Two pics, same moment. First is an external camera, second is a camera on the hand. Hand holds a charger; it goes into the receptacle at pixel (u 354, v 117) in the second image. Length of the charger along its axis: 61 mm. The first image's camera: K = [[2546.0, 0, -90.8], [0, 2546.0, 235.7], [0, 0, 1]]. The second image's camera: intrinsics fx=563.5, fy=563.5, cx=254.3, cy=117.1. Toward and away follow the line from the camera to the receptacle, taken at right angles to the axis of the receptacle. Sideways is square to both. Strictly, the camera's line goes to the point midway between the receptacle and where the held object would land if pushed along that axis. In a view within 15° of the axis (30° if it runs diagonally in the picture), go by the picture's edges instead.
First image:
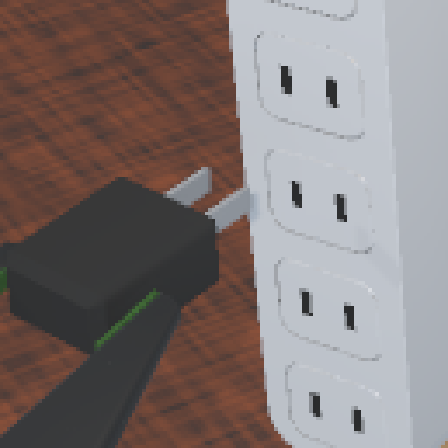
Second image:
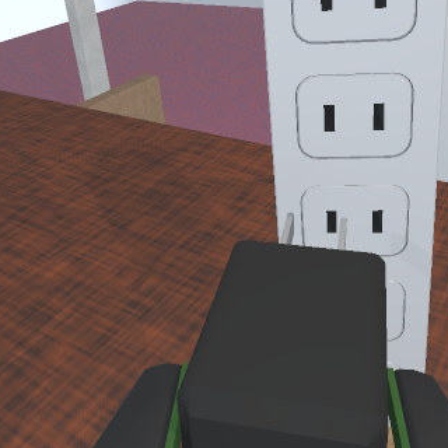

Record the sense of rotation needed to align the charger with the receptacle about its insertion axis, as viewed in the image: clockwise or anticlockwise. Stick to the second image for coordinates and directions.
anticlockwise
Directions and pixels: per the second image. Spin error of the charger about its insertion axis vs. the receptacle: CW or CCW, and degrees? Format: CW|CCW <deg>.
CW 3
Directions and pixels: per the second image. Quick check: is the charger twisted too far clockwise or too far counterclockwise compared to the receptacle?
clockwise
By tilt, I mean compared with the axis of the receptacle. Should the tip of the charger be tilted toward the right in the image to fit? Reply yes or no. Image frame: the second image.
no
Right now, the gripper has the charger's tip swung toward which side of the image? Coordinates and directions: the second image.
Right
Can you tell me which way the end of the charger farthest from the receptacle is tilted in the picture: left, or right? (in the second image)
Left
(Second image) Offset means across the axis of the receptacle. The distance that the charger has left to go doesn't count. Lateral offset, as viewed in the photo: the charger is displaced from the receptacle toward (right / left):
Left
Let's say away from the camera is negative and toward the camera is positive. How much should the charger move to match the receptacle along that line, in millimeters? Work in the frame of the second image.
+19 mm
